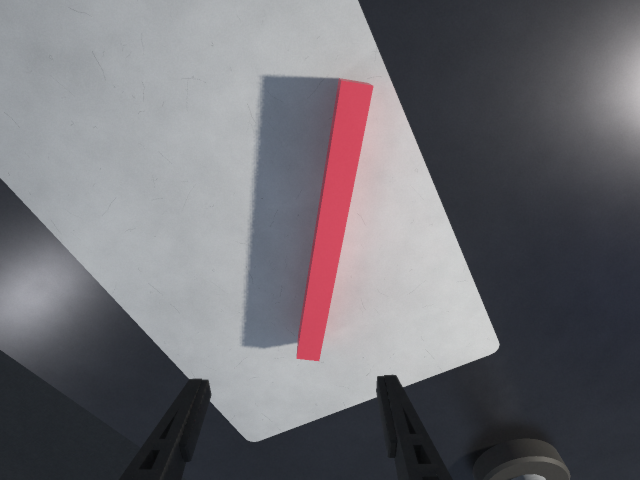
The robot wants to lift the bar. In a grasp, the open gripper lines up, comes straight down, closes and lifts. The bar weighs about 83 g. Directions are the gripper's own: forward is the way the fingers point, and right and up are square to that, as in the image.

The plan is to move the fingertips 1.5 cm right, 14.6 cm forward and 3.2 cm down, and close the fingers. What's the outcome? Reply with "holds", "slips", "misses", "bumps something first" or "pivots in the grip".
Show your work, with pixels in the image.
Open fingertips: (289, 259) and (366, 257)
Their height above the table: 0.8 cm
Way in: clear.
The fingers overlap it by 1.7 cm from their tips.
Width at the pads: 1.8 cm
Once gripped, the pads press on it about 10° from head-on.
Weight: about 83 g
Center of mass: (327, 237), 1.9 cm horizontally from the middle of where it's gripped
The pads can hold that.
Answer: holds
